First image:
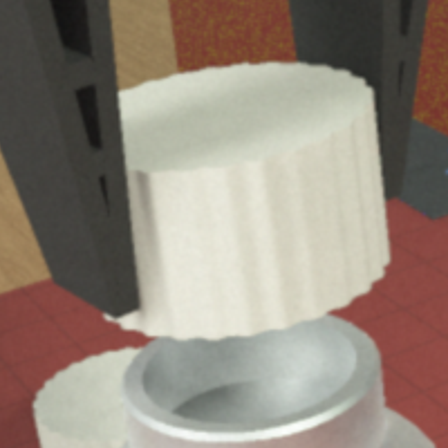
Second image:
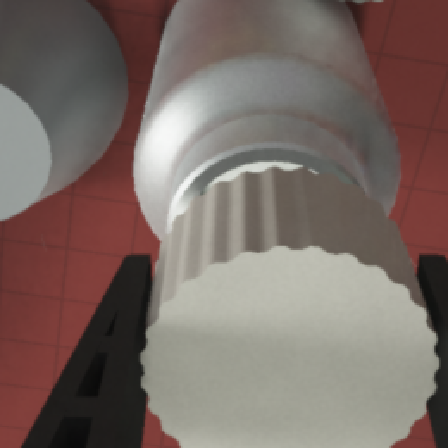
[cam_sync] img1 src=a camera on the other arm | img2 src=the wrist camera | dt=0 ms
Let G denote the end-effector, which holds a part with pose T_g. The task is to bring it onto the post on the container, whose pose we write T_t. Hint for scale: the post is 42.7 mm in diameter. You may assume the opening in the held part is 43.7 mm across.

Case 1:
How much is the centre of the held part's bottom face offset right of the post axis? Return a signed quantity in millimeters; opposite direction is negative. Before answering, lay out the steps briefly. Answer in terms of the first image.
Leading end at (240, 270), post at (248, 366)
Gap along the axis ≈ 16.2 mm
Pushed straight on, it lands at (252, 359)
Its miss has a component of 4.0 px right
Scale that way ≈ 6.14 px/mm
Offset = 4.0 / 6.14 = 0.7 mm
=> 0.7

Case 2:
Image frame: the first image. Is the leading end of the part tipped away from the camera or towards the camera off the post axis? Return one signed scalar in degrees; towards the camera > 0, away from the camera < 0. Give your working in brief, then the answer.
If it were straight, the part would be seen about 64° from end-on
It's seen about 66° from end-on
Its back end leans 66 - 64 = 2° away from the camera, so its leading end points towards the camera
=> 2

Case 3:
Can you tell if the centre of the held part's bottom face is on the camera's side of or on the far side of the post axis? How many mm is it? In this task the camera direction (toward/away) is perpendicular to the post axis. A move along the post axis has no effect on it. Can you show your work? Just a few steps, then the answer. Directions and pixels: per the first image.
The first image: leading end at (240, 270), post at (248, 366)
The second image: leading end at (282, 279), post at (270, 236)
Let g be the gap along the axis, d the offset away from the first image's camera, and s the offset to the right in the first image
s ≈ 0.6 mm
In the first image it looks 15.2 mm out along the axis: 0.87 g + 0.49 d = 15.2
In the second image it looks 8.1 mm out along the axis: 0.56 g - 0.66 d + 0.51 s = 8.1
Solving: g = 16.3 mm, d = 2.0 mm
=> far side, 2.0 mm

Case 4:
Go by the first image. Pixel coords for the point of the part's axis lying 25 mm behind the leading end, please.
(216, 119)

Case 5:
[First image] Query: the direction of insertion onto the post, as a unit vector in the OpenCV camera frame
[0.11, 0.85, 0.52]

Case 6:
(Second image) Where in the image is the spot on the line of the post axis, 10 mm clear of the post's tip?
(271, 265)

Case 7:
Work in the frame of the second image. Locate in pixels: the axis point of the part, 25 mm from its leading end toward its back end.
(289, 369)

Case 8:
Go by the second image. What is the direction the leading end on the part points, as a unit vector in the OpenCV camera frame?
[0.00, -0.42, 0.91]

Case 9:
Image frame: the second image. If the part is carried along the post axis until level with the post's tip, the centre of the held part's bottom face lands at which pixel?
(278, 230)
